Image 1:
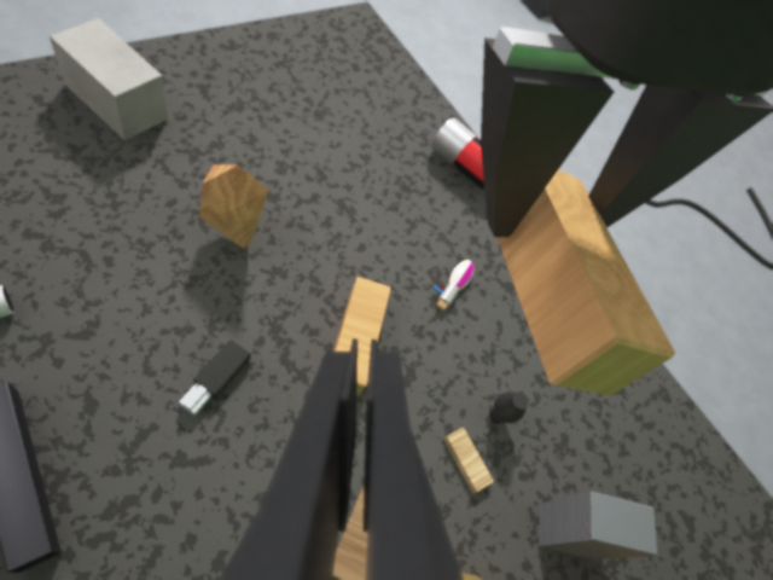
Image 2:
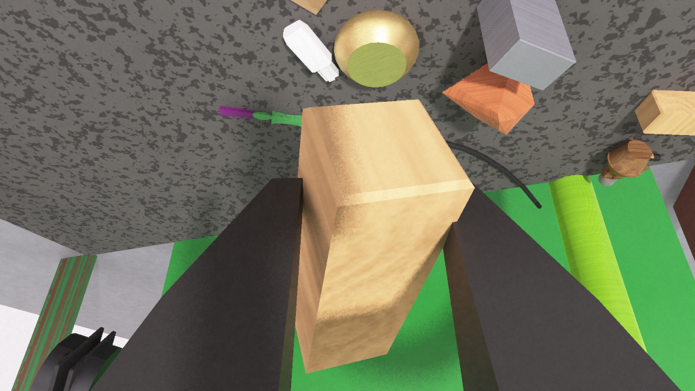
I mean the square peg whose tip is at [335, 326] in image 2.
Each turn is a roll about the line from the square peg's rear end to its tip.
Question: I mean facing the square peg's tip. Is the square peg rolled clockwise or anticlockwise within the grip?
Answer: Clockwise

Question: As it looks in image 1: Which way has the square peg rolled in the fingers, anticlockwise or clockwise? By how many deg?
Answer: Clockwise, 16 deg

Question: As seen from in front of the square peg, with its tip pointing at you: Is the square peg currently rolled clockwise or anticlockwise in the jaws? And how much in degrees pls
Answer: Clockwise, 16 deg

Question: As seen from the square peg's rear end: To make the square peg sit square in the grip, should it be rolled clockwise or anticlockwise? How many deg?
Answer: Clockwise, 16 deg
